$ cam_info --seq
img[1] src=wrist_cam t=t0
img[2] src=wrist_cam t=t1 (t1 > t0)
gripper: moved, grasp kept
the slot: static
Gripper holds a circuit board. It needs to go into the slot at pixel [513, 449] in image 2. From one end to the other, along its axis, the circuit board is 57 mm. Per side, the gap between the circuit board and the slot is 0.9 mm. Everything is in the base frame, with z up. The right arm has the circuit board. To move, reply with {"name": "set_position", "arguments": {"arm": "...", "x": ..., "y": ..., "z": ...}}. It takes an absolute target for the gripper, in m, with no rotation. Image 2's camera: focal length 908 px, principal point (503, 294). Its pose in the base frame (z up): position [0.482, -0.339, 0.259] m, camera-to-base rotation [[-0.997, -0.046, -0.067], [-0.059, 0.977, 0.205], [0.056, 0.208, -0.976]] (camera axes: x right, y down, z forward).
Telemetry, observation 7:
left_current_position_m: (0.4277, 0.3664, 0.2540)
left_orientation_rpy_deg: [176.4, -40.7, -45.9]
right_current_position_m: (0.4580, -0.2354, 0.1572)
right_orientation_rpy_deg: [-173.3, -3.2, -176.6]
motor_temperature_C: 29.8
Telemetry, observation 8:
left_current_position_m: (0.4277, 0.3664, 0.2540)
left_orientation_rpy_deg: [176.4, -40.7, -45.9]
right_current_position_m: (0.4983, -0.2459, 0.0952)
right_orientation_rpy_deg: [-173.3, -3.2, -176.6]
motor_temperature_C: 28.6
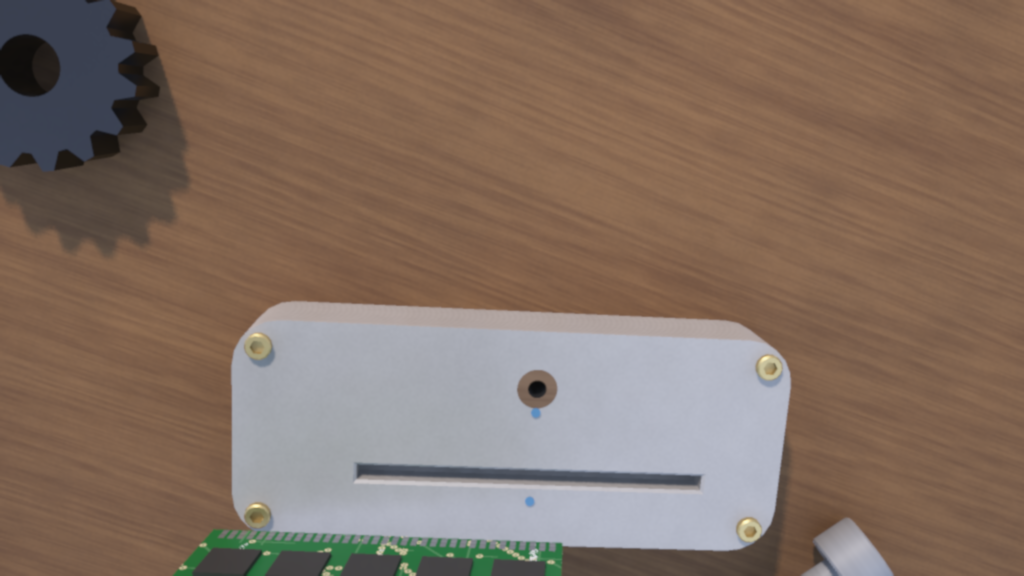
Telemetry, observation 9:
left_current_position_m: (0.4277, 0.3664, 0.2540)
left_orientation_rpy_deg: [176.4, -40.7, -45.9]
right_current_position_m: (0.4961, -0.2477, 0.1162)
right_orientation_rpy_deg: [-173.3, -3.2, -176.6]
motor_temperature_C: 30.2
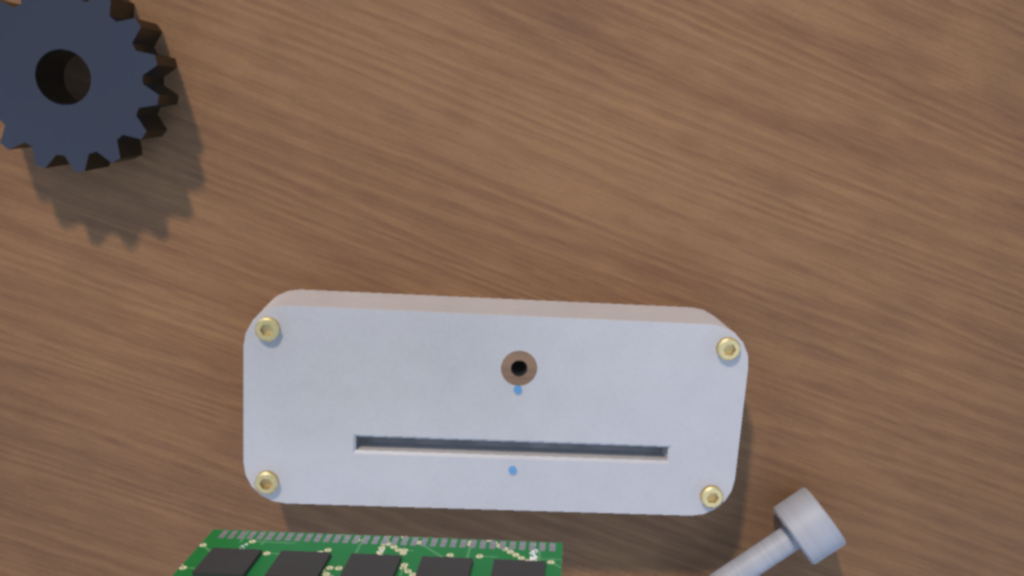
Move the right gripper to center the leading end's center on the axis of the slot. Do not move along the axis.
{"name": "set_position", "arguments": {"arm": "right", "x": 0.4681, "y": -0.2564, "z": 0.1162}}

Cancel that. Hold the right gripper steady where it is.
{"name": "set_position", "arguments": {"arm": "right", "x": 0.4961, "y": -0.2477, "z": 0.1162}}
